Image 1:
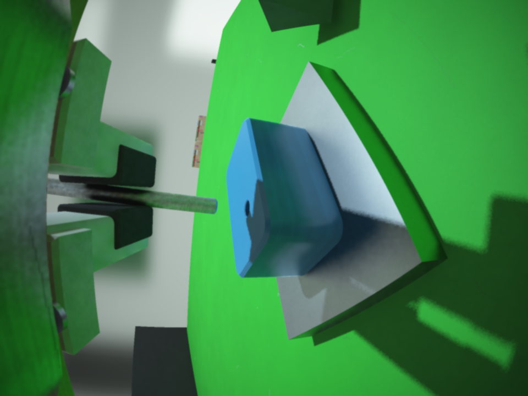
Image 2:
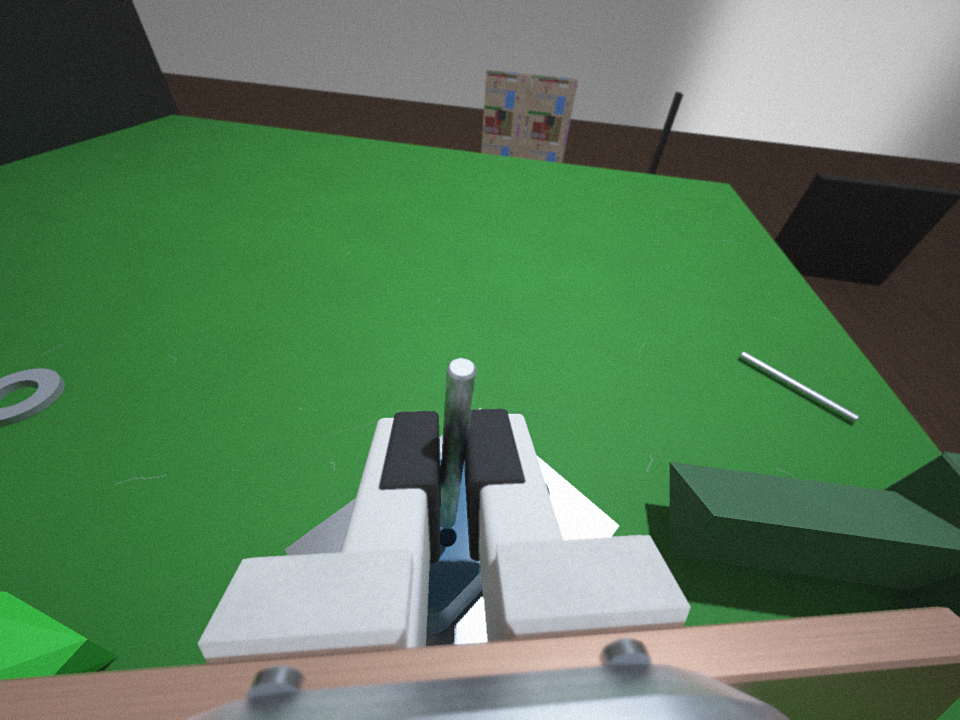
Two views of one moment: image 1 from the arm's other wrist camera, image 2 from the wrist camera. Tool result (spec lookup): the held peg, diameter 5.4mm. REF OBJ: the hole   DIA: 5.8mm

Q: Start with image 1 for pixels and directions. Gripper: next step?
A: Swing the held peg's back end 2 degrees down in the image, pivoting on its tip. Move the held peg 0.6 mm closer to the camera. Then push it straight in.

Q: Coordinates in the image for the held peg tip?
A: [216, 206]

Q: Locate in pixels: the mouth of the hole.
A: [246, 208]

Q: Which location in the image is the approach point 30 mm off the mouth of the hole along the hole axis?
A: [159, 202]

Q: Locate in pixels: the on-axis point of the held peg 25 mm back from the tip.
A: [142, 197]

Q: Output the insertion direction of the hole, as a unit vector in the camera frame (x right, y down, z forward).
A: [0.94, 0.08, 0.35]

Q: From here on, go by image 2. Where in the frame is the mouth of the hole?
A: [447, 536]

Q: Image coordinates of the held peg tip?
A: [446, 520]

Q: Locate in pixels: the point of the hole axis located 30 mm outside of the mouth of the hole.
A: [447, 491]

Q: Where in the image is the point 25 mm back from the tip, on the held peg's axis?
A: [451, 478]

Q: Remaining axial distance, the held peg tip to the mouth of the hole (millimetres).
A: 10.7 mm

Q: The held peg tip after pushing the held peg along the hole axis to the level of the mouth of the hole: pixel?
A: [446, 534]

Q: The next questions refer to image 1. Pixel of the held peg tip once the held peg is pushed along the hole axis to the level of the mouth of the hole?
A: [246, 208]
